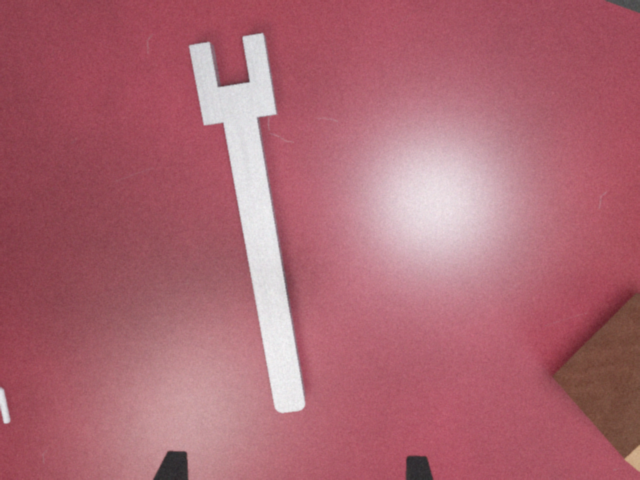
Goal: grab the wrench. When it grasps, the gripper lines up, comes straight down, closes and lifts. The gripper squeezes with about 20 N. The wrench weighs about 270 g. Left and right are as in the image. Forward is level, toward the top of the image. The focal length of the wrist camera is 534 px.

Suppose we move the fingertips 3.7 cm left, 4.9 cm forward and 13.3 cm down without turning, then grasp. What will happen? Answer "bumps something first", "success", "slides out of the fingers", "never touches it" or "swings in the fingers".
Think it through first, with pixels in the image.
Open fingertips: [182, 220] and [302, 221]
Their height above the table: 0.5 cm
Way in: clear.
The fingers overlap it by 0.4 cm from their tips.
Width at the pads: 1.6 cm
Once gripped, the pads press on it about 5° from head-on.
Weight: about 270 g
Center of mass: [259, 219], 0.1 cm horizontally from the middle of where it's gripped
The pads can hold that.
Answer: success
